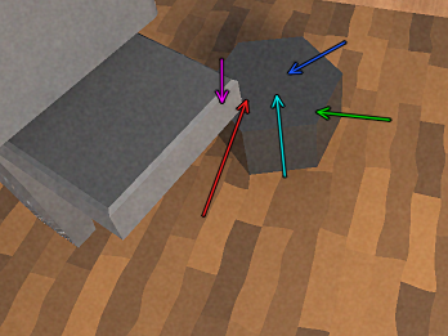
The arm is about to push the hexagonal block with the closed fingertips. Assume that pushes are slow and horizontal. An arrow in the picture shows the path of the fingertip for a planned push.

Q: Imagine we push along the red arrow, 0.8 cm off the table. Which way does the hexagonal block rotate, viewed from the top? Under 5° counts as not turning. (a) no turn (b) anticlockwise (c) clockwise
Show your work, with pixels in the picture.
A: The push goes from (203, 215) to (246, 101).
In the picture, it goes mostly up.
The center of mass is at (276, 103). Projected to the push's height, it's at (277, 113).
The push's line passes left of the center of mass.
Pushing up, left of the center of mass, turns it clockwise.
Answer: c
